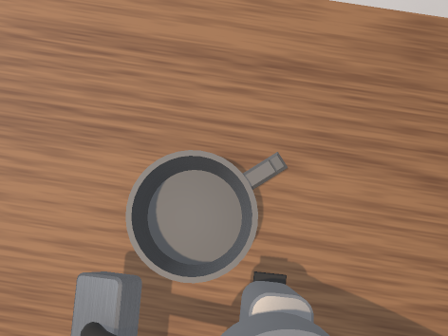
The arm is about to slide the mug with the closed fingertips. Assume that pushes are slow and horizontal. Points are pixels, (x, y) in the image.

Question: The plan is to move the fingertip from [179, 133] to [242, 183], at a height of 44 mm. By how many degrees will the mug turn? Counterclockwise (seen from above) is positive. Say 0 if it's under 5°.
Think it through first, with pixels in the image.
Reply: In the image, it goes mostly right.
The center of mass is at [201, 211].
The push's line passes above the center of mass.
Pushing right, above the center of mass, turns it clockwise.
Answer: -33
